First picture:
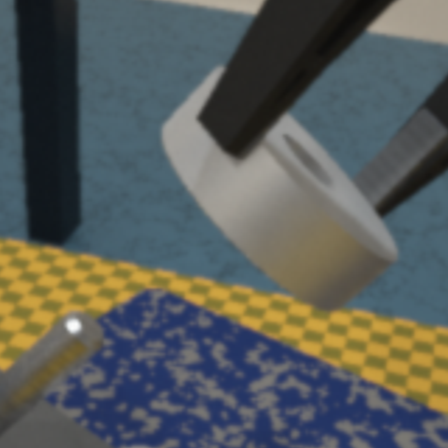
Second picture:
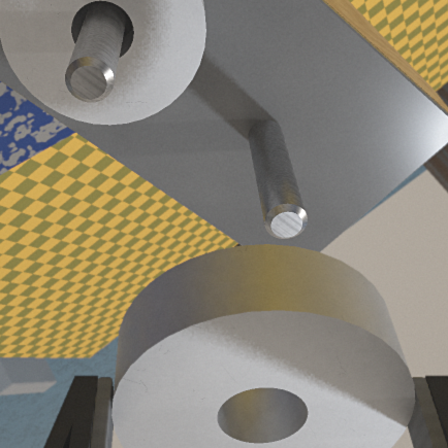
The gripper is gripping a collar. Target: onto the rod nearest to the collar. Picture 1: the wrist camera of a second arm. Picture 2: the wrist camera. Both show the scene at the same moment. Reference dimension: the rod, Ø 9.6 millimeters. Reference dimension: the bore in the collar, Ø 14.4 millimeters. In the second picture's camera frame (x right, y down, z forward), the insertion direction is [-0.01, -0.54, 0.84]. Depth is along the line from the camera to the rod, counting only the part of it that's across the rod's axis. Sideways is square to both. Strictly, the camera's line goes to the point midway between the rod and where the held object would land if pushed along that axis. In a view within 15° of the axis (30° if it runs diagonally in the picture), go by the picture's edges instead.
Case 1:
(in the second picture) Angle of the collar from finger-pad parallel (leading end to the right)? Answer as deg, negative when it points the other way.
-1
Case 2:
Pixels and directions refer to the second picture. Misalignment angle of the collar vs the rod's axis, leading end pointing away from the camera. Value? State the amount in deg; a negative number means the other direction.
-3
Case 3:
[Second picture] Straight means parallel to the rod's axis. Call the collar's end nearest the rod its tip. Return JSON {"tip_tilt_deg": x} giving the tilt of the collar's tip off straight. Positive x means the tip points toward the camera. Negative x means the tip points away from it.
{"tip_tilt_deg": 3}
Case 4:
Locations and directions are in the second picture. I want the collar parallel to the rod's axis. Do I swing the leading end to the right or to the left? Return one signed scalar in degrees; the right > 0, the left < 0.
-1
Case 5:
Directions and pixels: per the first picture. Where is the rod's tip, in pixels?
(90, 326)
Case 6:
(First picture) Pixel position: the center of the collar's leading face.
(255, 216)
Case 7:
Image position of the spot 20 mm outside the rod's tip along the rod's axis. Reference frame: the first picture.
(161, 262)
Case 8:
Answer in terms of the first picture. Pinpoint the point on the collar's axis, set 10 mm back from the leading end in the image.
(293, 179)
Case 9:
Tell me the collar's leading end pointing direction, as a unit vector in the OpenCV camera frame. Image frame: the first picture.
[-0.69, 0.62, 0.37]
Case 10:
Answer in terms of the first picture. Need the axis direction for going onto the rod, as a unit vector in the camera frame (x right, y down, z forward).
[-0.72, 0.57, 0.39]
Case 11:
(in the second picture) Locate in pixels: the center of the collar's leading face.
(253, 346)
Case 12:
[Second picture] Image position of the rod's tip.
(286, 224)
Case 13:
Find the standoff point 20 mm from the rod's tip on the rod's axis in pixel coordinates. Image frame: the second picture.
(300, 283)
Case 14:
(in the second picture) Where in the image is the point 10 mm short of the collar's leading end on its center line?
(259, 393)
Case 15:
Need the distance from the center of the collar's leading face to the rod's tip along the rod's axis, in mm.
36.8 mm
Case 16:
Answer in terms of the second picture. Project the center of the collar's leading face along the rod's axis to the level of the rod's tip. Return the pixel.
(237, 225)
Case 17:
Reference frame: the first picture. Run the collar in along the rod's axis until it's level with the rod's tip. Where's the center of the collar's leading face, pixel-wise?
(123, 330)
